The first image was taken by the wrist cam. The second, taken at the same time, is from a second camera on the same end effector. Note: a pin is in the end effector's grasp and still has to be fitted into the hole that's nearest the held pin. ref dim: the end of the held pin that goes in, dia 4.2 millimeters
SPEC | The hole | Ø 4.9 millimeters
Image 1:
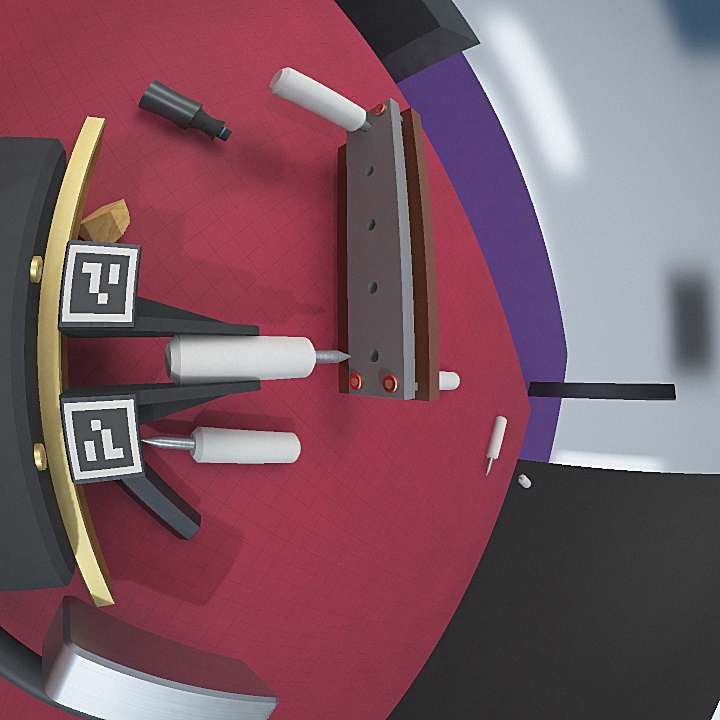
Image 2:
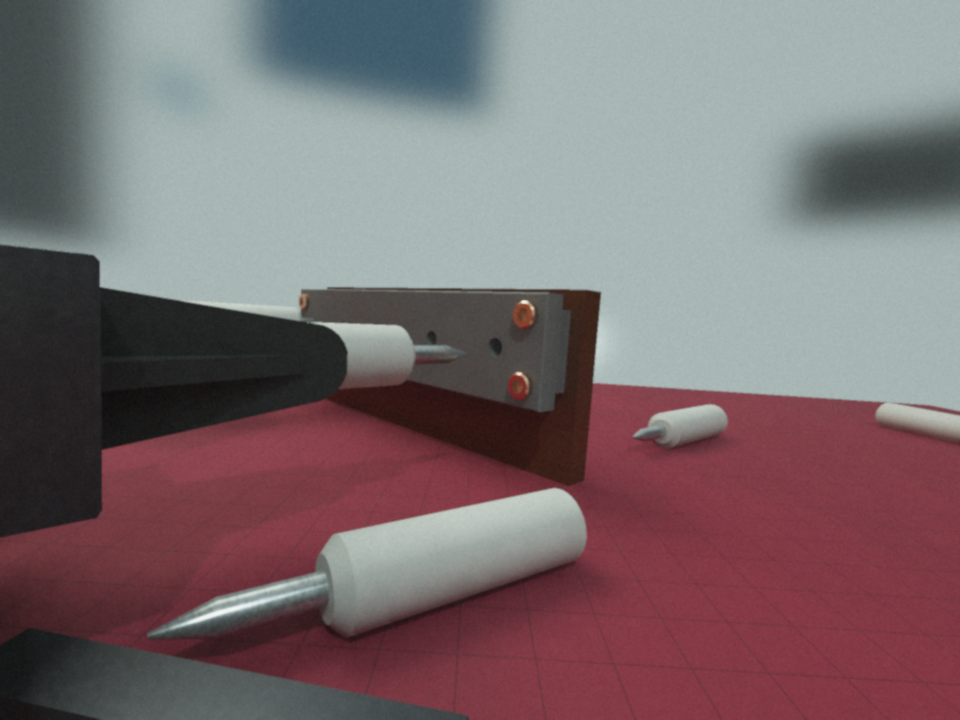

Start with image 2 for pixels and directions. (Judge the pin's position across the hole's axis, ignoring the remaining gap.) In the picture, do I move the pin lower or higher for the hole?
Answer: Move it higher in the picture.
